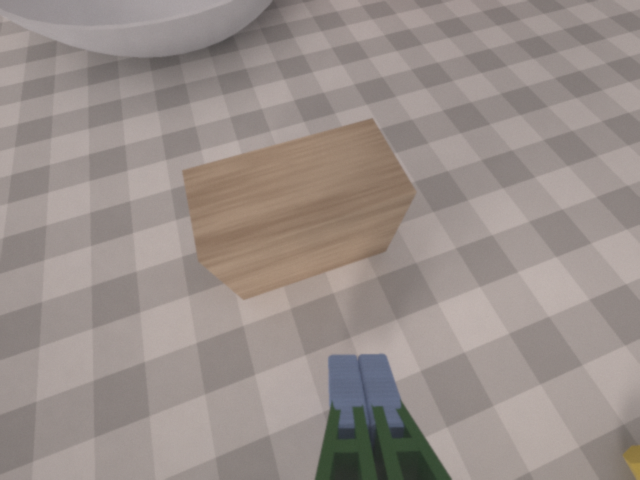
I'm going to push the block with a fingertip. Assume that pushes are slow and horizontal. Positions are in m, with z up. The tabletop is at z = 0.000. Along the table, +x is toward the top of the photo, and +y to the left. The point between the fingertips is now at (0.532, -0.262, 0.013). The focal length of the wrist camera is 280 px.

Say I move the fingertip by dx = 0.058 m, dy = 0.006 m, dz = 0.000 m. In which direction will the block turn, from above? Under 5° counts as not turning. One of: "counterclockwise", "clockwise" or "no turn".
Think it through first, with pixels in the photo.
The push goes from (356, 373) to (334, 211).
In the photo, it goes mostly up.
The center of mass is at (301, 218). Projected to the push's height, it's at (303, 229).
The push's line passes right of the center of mass.
Pushing up, right of the center of mass, turns it counterclockwise.
Answer: counterclockwise
